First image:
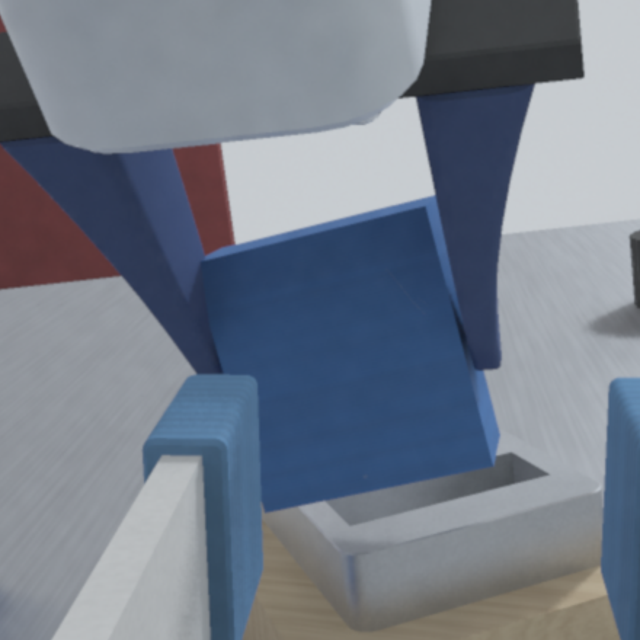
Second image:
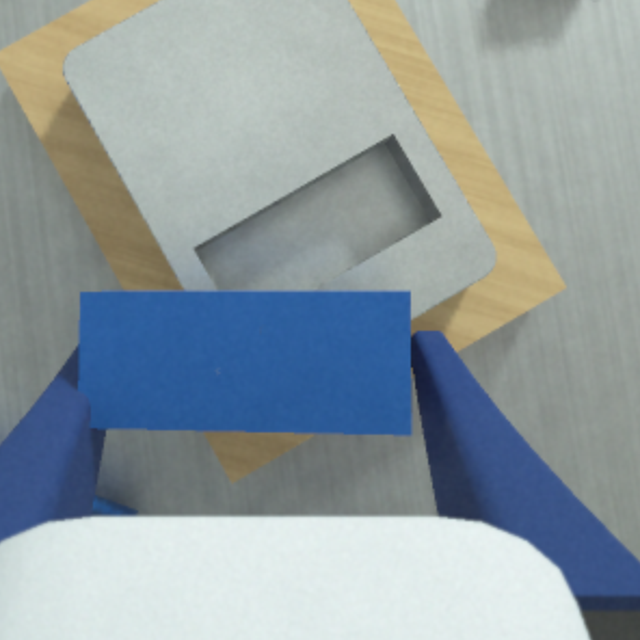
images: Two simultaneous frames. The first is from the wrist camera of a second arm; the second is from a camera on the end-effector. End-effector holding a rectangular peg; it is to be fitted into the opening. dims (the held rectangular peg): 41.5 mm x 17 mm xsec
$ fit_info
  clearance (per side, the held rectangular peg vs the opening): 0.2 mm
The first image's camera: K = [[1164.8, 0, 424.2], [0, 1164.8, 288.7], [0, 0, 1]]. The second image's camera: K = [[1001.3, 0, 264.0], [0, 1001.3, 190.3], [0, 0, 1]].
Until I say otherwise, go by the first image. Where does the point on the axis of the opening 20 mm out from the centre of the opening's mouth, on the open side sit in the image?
[424, 388]
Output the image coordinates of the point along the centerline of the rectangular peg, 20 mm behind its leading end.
[356, 368]
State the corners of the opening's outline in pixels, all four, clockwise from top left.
[321, 498], [511, 451], [551, 474], [349, 526]
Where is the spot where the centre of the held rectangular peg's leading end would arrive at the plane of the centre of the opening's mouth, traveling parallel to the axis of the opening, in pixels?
[391, 526]
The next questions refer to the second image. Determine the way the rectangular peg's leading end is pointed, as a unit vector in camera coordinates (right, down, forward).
[0.15, 0.09, 0.98]
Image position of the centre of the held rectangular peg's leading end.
[286, 341]
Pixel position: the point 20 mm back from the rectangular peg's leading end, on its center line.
[270, 348]
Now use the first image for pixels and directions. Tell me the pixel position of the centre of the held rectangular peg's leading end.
[385, 473]
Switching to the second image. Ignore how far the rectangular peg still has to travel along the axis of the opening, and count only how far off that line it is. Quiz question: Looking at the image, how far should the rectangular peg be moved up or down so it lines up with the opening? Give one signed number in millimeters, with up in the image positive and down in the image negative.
+18.8 mm
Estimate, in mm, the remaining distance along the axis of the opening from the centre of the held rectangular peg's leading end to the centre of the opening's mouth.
10.1 mm
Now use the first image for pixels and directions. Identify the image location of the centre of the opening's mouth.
[436, 486]
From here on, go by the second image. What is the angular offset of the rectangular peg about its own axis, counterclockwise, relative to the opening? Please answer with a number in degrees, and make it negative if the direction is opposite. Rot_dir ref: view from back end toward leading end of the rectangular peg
-30
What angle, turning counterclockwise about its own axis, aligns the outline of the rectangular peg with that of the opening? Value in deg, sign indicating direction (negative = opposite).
30
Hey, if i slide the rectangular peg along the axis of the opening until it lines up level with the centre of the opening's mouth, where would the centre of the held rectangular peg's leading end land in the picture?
[285, 337]
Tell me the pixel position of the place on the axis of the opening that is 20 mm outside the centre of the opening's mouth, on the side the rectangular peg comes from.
[324, 226]
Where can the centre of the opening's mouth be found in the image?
[317, 232]
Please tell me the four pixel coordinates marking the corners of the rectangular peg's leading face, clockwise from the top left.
[167, 290], [410, 290], [412, 394], [166, 390]
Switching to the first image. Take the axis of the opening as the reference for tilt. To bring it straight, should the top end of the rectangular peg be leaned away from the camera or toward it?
Lean it 2 degrees toward the camera.
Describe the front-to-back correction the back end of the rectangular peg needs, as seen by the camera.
Leaning toward the camera
